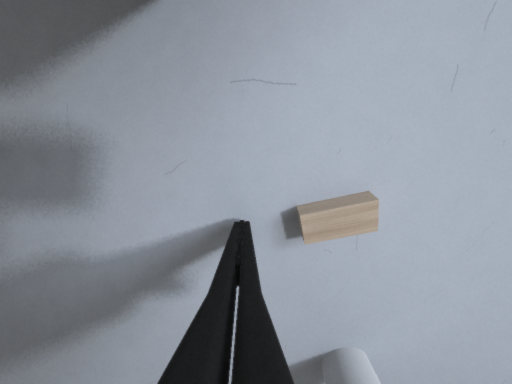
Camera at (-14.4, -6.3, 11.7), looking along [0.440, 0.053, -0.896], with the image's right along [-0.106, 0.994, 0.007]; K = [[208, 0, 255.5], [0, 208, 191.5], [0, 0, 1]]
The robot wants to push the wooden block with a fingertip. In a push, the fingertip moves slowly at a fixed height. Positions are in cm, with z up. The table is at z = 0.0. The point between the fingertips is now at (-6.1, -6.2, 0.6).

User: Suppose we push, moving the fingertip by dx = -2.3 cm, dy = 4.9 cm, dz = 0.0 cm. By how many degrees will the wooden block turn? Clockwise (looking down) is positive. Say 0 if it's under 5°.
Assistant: 20
